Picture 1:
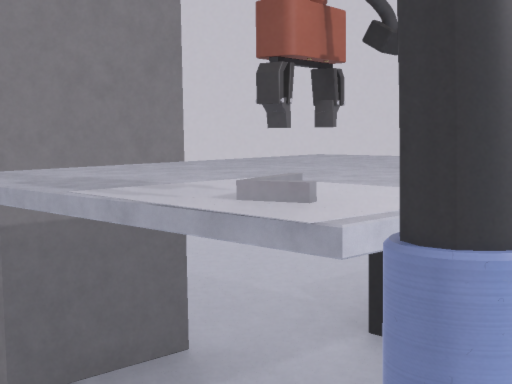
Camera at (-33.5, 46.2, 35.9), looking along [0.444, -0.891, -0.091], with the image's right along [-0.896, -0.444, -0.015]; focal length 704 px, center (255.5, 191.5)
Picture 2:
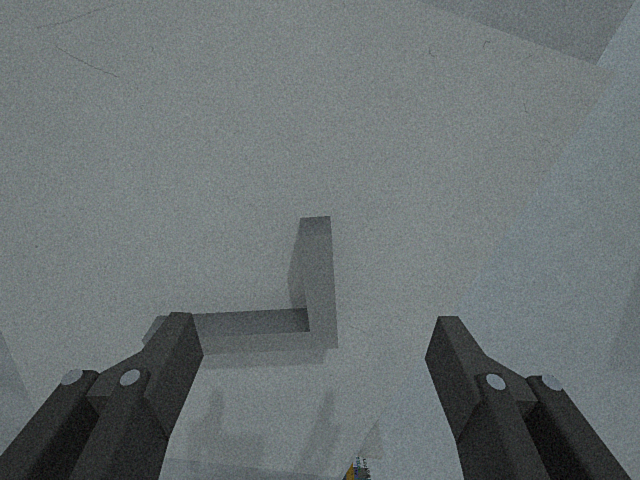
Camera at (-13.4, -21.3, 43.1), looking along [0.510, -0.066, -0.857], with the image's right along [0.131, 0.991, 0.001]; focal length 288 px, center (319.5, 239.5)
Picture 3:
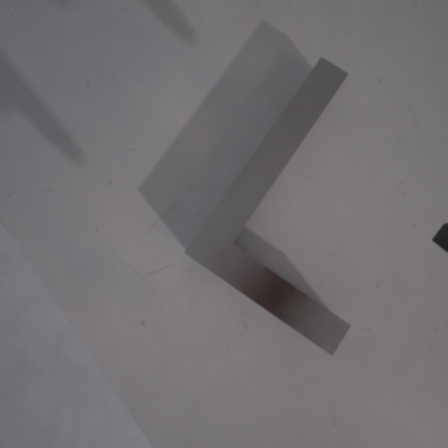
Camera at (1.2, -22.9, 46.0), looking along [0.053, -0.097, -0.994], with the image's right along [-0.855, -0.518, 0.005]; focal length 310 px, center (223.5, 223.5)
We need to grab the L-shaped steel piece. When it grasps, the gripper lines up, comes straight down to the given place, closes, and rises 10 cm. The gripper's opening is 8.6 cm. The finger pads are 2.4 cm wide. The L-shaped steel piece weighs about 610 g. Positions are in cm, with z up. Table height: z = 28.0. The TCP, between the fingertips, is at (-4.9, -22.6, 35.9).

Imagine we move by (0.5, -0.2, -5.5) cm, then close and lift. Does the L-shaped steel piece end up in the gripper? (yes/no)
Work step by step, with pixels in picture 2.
Open fingertips: (234, 261) and (393, 264)
Their height above the table: 2.4 cm
Way in: clear.
Between the pads: nothing. They close 0.2 cm short of it.
Answer: no

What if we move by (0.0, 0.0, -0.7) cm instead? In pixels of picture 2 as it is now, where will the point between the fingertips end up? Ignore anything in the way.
(315, 323)

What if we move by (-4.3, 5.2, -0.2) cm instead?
(471, 213)

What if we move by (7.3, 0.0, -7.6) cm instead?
(330, 321)

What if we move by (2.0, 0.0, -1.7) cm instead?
(321, 336)

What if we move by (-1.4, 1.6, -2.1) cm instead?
(350, 269)

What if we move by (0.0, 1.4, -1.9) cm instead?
(347, 298)

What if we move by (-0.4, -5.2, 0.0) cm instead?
(175, 342)

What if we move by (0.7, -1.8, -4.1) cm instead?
(282, 285)
